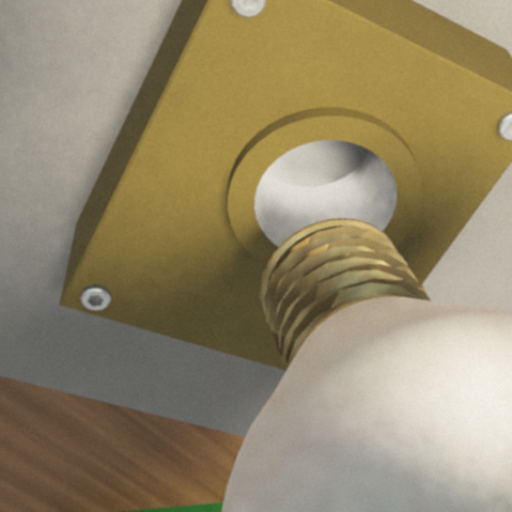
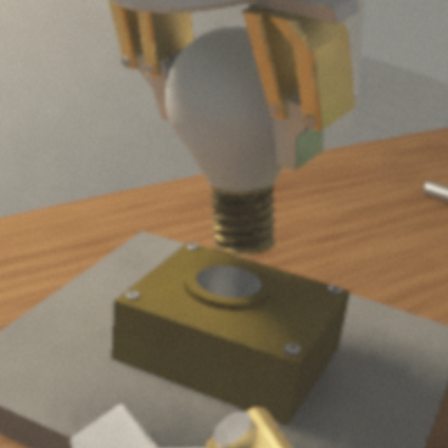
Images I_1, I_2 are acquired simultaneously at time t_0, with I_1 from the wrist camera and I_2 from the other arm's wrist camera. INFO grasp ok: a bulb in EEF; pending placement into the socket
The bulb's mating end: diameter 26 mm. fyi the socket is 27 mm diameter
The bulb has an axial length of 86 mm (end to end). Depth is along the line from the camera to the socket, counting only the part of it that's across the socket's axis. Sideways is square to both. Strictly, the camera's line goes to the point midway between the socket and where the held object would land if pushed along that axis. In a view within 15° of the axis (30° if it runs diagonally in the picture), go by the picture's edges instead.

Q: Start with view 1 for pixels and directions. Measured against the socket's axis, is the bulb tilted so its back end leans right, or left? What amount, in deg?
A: Right, 8°
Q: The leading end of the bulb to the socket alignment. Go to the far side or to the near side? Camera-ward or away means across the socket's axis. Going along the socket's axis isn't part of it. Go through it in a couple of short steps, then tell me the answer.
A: View 1: leading end at (331,279), socket at (326,202)
View 2: leading end at (244,245), socket at (228,281)
Let g be the gap along the axis, d the offset away from view 1's camera, and s the offset to the right in view 1
s ≈ -1.9 mm
In view 1 it looks 13.4 mm out along the axis: 0.57 g + 0.82 d + 0.01 s = 13.4
In view 2 it looks 14.8 mm out along the axis: 0.89 g + 0.14 d + 0.44 s = 14.8
Solving: g = 16.8 mm, d = 4.7 mm
=> Near side
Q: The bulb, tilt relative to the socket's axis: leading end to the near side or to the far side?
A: Far side
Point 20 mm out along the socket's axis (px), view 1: (340,268)
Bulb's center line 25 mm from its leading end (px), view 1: (372,366)
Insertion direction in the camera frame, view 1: [-0.16, -0.56, 0.81]
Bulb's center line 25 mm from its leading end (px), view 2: (242,184)
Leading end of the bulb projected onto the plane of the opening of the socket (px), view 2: (240,283)
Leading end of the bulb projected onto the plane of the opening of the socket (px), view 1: (320,223)
